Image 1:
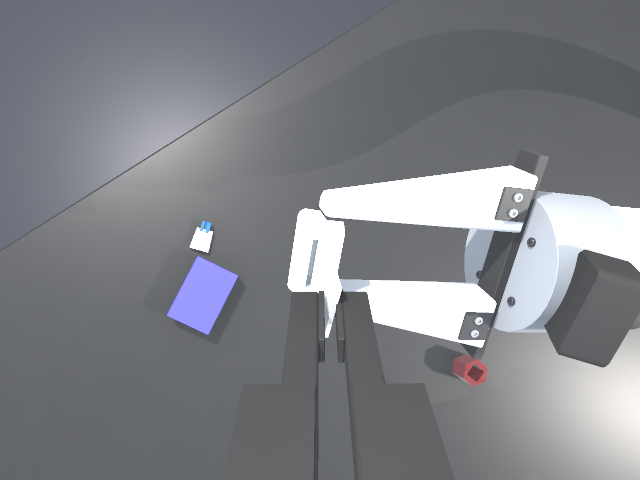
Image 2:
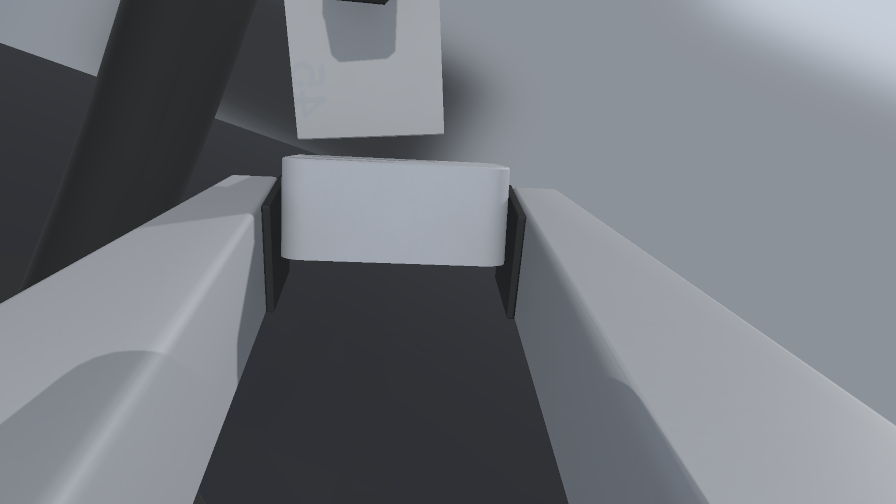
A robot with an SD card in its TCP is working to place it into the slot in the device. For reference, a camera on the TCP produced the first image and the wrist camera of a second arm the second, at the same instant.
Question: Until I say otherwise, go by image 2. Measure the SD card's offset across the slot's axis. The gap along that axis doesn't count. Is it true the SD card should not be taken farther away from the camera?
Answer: No

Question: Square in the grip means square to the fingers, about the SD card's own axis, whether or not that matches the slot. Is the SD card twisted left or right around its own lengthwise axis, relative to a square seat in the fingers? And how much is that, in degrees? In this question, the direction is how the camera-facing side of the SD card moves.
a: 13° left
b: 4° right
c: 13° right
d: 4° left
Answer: a

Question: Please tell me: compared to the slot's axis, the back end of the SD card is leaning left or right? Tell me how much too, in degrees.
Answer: left, 5°

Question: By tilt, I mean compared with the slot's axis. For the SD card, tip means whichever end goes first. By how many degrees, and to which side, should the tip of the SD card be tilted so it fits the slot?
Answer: 5° to the left

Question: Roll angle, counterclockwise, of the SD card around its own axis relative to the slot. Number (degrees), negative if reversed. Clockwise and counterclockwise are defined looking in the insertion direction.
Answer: -3

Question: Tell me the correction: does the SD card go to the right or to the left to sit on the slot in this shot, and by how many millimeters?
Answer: To the right, 1.9 millimeters

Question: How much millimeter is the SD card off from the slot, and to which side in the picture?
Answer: 1.9 mm to the left

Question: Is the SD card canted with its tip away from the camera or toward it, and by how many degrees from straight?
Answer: Tip away from the camera, 7°

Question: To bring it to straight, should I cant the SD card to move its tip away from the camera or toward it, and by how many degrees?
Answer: Tip toward the camera, 7°
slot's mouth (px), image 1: [311, 264]
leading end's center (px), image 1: [323, 272]
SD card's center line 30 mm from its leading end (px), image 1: [331, 311]
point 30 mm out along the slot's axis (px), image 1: [310, 294]
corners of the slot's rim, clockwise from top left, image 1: [313, 239], [318, 240], [310, 287], [305, 286]
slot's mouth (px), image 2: [382, 159]
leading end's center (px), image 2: [371, 136]
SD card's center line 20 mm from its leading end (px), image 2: [363, 8]
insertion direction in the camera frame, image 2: [-0.05, 0.99, 0.16]
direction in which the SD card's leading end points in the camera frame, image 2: [0.03, 0.96, 0.29]
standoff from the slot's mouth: 0.39 cm
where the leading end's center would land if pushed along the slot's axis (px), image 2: [371, 160]
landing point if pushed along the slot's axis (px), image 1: [323, 269]
